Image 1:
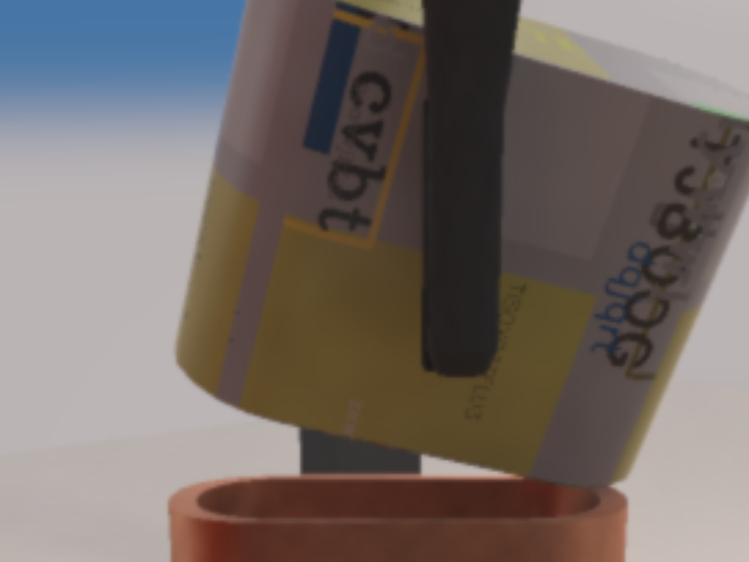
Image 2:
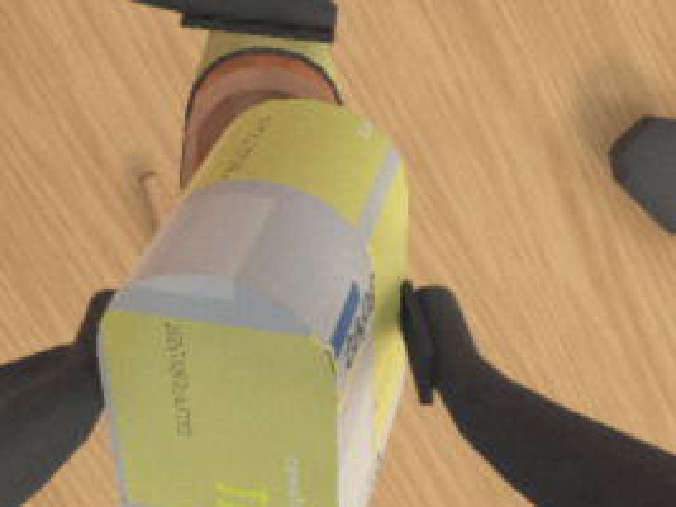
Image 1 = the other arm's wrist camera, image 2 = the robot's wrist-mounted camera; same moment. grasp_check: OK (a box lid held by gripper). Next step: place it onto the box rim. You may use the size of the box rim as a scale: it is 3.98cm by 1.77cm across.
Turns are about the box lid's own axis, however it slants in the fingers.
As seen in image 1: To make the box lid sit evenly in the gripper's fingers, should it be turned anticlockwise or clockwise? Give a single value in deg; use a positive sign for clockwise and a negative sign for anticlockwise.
+2.1

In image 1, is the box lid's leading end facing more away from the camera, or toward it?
Away
